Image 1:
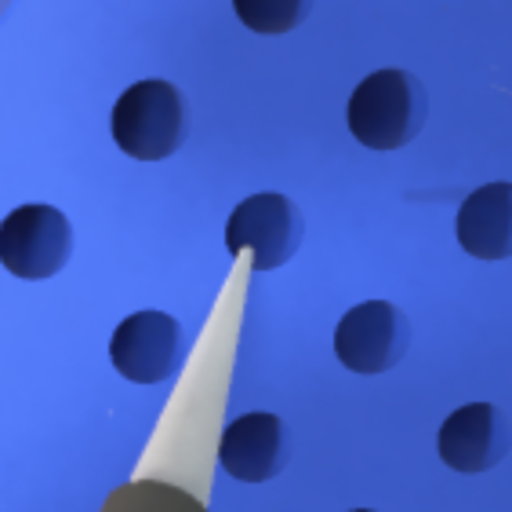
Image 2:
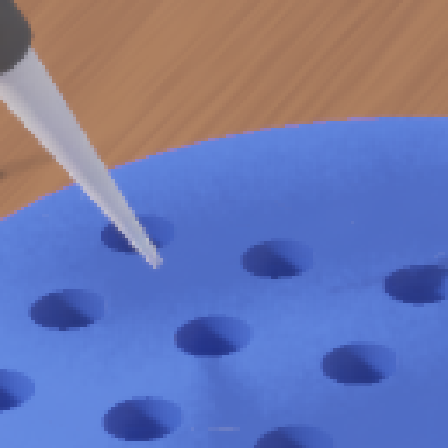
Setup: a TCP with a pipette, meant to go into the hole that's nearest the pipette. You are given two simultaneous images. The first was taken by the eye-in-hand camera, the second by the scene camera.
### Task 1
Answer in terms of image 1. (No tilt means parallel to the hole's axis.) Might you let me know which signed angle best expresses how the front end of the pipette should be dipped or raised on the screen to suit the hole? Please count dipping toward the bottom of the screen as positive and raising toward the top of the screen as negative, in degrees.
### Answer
+16.7°
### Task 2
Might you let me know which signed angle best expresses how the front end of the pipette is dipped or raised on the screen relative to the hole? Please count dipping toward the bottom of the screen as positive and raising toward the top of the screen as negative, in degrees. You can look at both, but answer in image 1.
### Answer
-16.7°
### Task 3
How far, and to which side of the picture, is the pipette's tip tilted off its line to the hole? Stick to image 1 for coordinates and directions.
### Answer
23.5° to the right
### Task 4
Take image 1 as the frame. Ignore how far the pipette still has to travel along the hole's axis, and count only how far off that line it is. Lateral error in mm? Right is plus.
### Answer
-6.2 mm
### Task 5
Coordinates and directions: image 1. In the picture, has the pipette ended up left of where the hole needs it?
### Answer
Yes
